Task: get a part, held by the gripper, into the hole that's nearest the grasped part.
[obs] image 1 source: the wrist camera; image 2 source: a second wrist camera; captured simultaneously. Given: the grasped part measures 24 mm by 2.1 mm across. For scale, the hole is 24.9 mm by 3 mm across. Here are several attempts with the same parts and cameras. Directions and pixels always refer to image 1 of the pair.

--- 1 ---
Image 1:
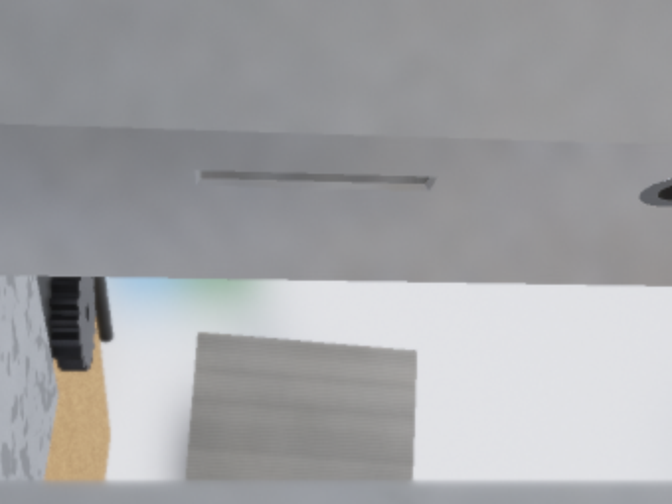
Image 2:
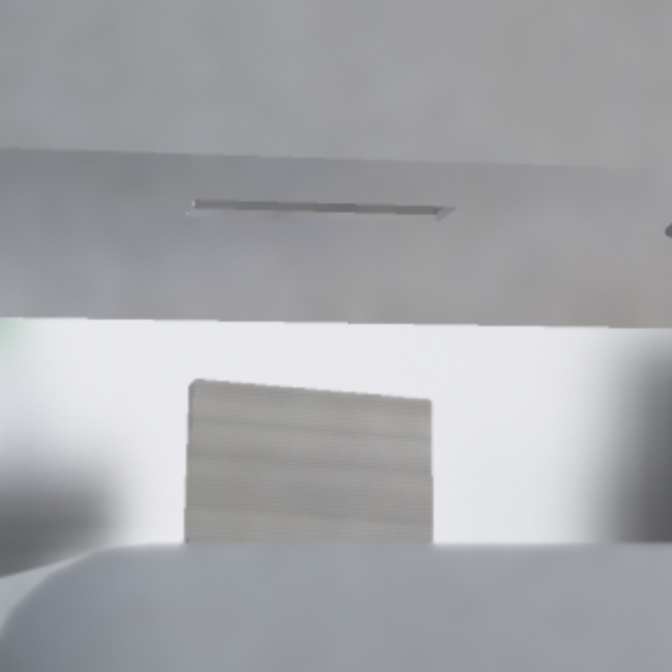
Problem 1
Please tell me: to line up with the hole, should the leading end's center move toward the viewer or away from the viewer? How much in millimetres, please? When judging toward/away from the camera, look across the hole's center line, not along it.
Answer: Toward, 2.4 mm
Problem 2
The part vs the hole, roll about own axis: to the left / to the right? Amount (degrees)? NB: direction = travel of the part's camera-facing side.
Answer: Right, 1°
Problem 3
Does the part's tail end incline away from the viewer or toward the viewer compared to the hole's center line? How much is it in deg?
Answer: Toward, 4°
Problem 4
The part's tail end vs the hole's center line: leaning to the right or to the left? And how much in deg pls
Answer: Left, 4°
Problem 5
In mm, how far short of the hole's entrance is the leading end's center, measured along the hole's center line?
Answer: 17.4 mm

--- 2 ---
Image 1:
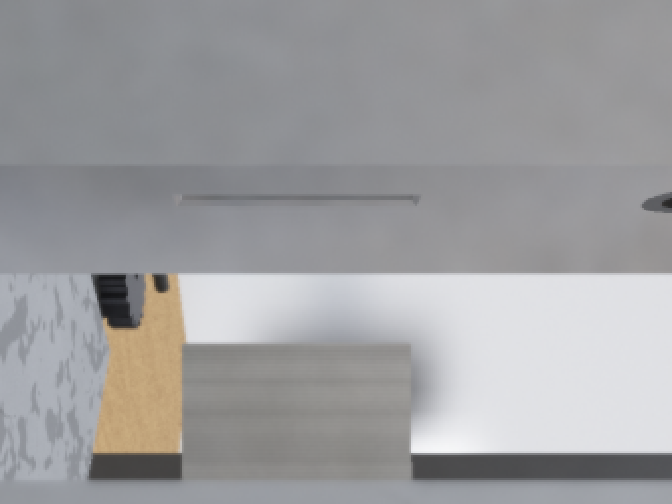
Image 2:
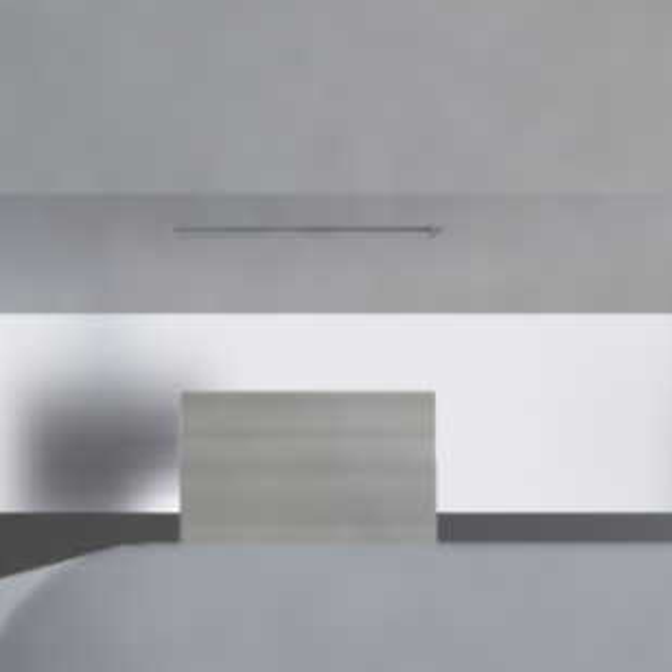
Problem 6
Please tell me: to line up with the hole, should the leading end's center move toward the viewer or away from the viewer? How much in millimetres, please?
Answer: 0.0 mm
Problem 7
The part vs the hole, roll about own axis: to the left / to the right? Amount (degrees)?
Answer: 0°
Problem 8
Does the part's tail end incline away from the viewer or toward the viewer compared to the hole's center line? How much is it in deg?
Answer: 0°
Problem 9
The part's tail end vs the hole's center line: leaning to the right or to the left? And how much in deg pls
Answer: 0°
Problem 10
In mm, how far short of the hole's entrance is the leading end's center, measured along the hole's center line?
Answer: 15.3 mm
